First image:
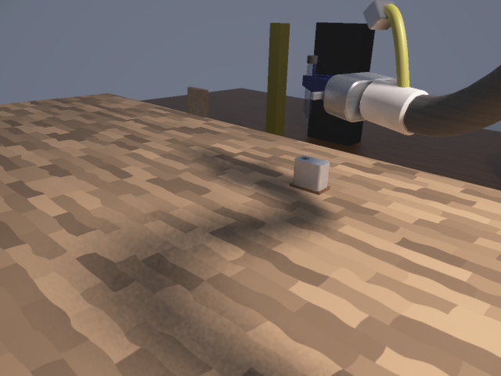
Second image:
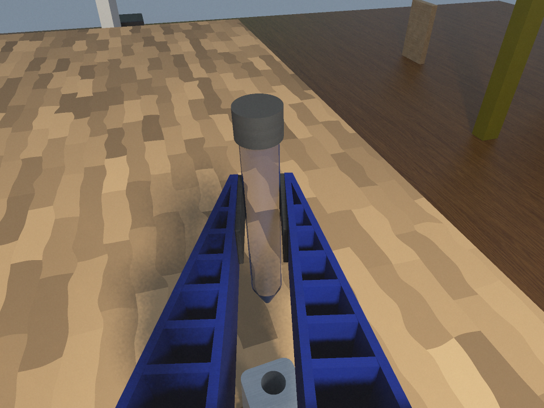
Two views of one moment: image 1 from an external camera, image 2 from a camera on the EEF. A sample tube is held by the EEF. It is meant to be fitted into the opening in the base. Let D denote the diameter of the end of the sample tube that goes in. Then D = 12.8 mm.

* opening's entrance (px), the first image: x=305, y=158
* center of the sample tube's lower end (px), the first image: x=306, y=117
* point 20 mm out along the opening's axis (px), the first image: x=306, y=146
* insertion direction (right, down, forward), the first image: [-0.03, 0.93, 0.37]
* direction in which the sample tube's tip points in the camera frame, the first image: [-0.04, 0.90, 0.44]
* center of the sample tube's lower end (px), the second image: x=267, y=300
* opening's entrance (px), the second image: x=273, y=382
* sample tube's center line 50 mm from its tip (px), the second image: x=263, y=217
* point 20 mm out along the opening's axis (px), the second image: x=273, y=361
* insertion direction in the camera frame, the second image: [0.00, 0.80, 0.60]
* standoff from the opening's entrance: 68.1 mm
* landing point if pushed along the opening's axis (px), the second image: x=267, y=381
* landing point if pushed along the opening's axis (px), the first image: x=303, y=158
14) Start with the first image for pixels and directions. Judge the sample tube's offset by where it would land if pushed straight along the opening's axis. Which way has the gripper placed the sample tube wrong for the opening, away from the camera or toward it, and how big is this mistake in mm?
Toward the camera, 1.7 mm.
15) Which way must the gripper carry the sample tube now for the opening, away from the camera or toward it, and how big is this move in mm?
Away from the camera, 1.7 mm.
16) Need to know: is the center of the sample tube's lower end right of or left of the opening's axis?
left
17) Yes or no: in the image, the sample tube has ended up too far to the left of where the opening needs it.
Yes
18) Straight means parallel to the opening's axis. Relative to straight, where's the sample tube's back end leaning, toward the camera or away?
It's leaning toward the camera.
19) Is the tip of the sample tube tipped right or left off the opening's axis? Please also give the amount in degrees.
left, 1 degree
